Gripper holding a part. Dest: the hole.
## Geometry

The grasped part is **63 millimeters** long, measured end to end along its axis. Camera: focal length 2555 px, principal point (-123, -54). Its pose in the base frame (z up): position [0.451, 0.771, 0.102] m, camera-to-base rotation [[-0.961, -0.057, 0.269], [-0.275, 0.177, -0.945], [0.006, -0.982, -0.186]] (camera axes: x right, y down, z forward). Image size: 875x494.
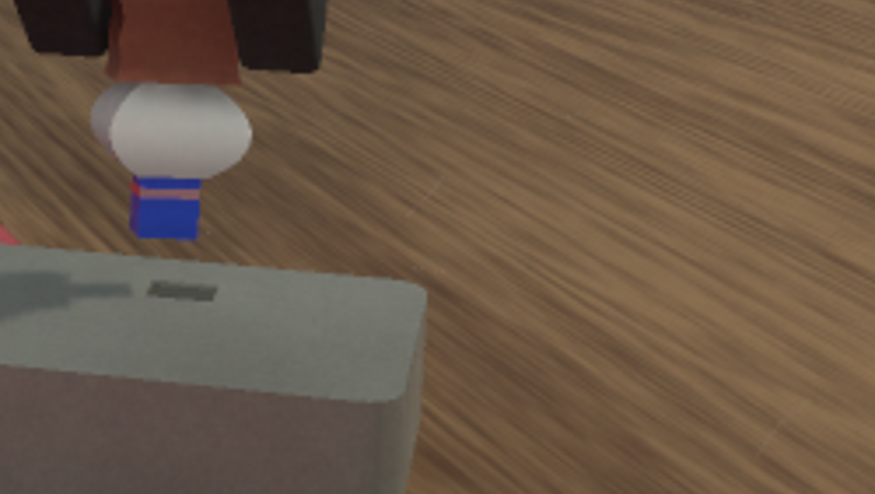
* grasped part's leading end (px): (163, 235)
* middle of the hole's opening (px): (180, 290)
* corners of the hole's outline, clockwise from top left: (152, 280), (215, 286), (208, 300), (144, 294)
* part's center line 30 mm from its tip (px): (175, 19)
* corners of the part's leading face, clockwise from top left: (131, 230), (187, 232), (195, 239), (138, 238)
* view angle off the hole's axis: 72 deg
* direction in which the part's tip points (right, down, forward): [-0.05, 1.00, 0.06]
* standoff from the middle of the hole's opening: 7.6 mm
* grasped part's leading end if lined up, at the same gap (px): (181, 238)
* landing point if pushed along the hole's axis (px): (161, 287)

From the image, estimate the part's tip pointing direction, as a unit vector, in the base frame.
[0.01, 0.13, -0.99]

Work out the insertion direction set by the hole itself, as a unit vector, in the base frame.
[0.00, 0.00, -1.00]

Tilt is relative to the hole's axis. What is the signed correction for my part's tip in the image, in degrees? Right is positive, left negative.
2°

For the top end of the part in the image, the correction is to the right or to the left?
left

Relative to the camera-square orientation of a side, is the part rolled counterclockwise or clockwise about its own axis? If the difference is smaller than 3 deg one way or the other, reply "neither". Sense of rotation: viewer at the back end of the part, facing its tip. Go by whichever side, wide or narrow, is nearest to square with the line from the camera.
counterclockwise

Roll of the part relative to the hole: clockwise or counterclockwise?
counterclockwise

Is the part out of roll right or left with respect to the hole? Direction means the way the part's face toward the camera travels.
right

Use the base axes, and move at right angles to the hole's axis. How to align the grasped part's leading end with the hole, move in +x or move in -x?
-x
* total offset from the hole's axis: 2.7 mm
